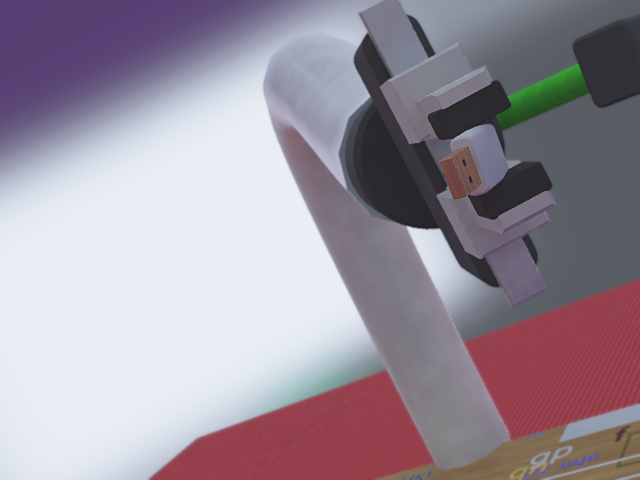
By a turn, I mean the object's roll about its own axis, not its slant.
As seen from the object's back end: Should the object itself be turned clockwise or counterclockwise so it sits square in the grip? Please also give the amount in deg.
7.9 degrees clockwise
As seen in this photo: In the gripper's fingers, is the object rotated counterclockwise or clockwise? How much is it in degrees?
7.9 degrees clockwise
